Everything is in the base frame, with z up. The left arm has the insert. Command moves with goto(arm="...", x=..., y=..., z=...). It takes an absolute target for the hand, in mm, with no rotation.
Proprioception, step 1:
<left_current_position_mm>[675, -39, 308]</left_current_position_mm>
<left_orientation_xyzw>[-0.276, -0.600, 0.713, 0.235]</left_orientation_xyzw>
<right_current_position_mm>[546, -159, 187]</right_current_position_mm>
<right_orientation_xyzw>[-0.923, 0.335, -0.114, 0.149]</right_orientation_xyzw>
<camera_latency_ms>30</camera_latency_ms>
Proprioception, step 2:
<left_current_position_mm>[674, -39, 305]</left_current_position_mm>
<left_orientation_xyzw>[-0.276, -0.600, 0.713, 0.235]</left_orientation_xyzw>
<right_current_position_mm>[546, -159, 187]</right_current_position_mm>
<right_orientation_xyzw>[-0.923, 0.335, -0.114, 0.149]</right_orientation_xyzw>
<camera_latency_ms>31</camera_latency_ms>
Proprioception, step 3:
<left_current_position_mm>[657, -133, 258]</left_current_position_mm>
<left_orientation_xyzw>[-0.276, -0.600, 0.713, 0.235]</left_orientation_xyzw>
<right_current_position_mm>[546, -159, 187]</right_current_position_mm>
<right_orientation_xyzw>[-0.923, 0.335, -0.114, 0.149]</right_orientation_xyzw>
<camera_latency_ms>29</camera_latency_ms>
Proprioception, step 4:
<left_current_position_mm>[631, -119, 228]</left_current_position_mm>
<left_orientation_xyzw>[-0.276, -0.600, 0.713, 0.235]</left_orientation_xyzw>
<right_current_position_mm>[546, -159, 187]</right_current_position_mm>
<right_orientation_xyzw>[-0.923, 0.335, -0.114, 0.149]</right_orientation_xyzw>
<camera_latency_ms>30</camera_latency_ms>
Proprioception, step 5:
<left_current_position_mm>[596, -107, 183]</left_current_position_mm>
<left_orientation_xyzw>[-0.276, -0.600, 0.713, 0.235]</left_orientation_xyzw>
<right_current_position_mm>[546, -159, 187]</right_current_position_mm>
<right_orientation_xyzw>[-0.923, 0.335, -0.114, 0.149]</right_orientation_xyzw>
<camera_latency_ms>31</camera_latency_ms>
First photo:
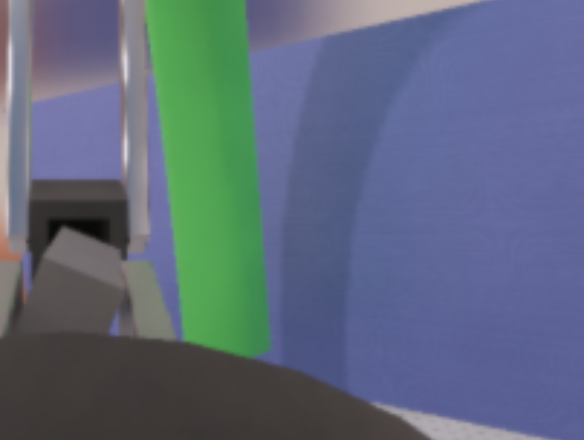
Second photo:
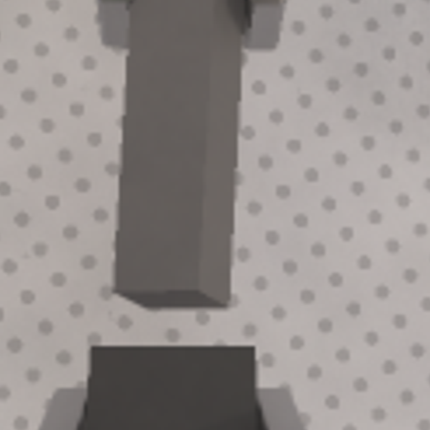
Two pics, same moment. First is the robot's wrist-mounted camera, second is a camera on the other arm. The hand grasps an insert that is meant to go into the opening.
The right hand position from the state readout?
[546, -159, 187]
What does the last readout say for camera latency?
31 ms
